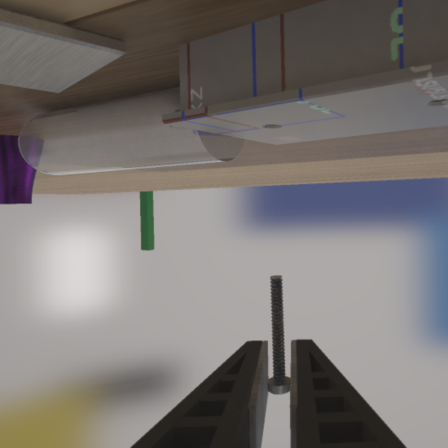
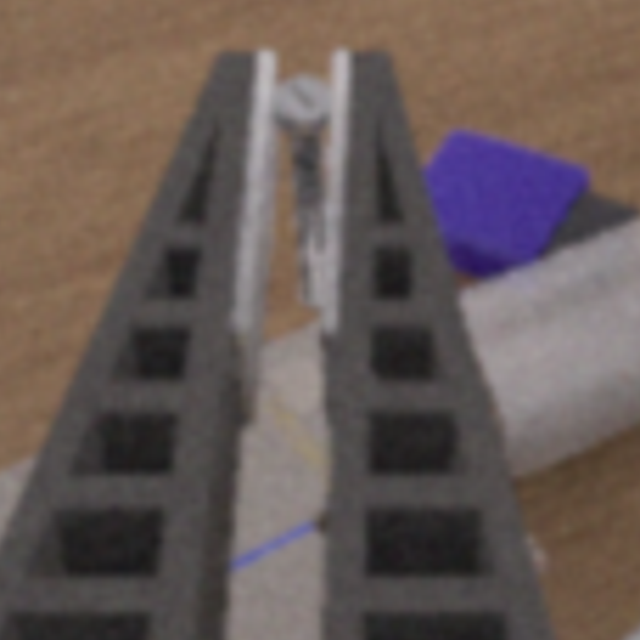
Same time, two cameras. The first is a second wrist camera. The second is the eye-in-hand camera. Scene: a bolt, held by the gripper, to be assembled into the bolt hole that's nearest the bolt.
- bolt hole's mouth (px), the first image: x=272, y=126
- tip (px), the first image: x=276, y=276
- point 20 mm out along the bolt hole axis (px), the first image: x=274, y=213
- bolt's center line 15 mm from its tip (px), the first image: x=278, y=341
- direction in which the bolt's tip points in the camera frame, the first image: [-0.03, -1.00, 0.00]
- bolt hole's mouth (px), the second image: x=328, y=518
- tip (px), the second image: x=316, y=298
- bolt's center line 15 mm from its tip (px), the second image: x=308, y=186
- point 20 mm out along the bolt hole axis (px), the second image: x=322, y=396
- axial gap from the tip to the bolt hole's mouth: 34.4 mm
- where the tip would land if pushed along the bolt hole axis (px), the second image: x=327, y=518
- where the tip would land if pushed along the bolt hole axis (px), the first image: x=272, y=126

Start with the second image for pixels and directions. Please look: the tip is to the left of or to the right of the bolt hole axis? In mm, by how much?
0.1 mm left
